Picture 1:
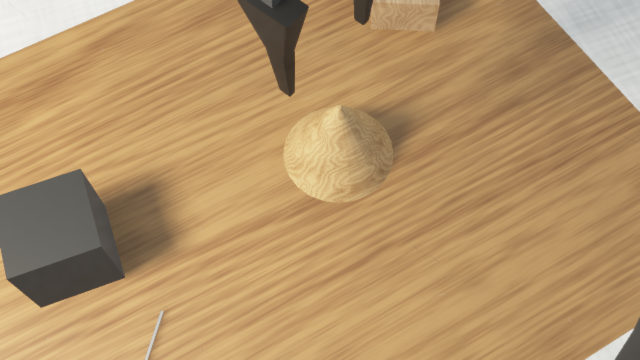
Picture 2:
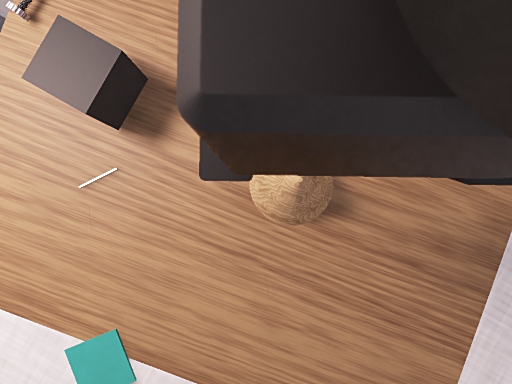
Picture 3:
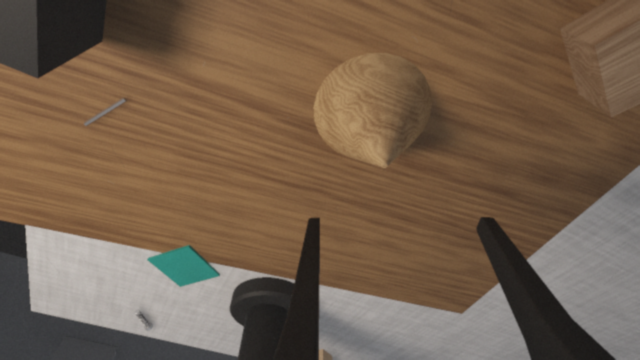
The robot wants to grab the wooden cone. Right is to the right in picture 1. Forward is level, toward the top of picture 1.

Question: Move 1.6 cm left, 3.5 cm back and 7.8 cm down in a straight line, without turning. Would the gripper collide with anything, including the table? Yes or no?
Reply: Yes
